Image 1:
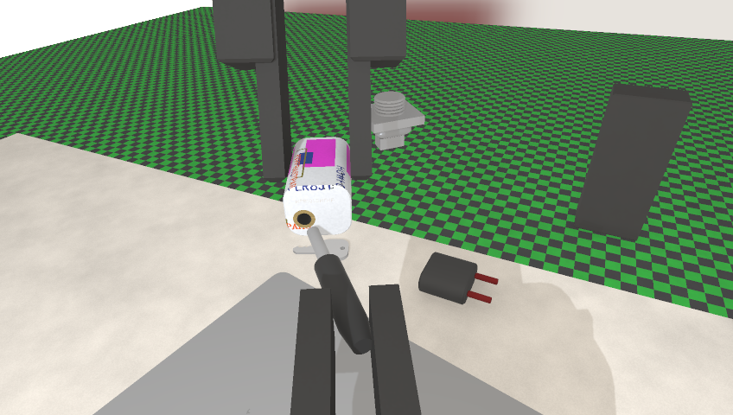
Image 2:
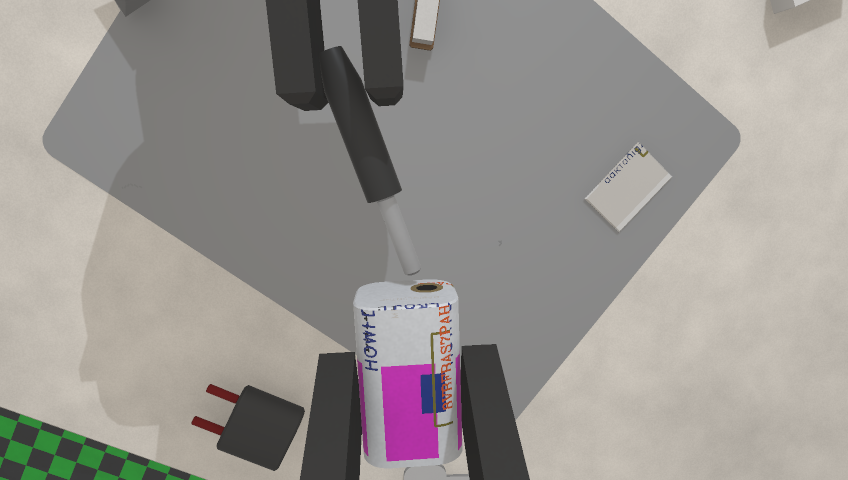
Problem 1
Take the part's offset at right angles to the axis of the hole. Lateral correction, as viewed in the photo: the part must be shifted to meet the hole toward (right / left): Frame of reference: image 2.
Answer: Right

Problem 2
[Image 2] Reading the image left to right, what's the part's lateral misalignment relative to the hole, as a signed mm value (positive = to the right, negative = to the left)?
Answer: -2.7 mm

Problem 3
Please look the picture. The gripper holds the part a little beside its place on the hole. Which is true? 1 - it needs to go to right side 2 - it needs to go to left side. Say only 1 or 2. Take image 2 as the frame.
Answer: 1

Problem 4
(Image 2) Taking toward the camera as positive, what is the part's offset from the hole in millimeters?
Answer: -2.5 mm

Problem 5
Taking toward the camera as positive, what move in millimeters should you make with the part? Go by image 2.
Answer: 2.5 mm

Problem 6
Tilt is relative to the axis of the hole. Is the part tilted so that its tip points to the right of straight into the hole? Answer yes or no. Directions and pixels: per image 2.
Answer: yes

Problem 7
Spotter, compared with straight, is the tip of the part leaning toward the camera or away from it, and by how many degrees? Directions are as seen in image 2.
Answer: Away from the camera, 2°
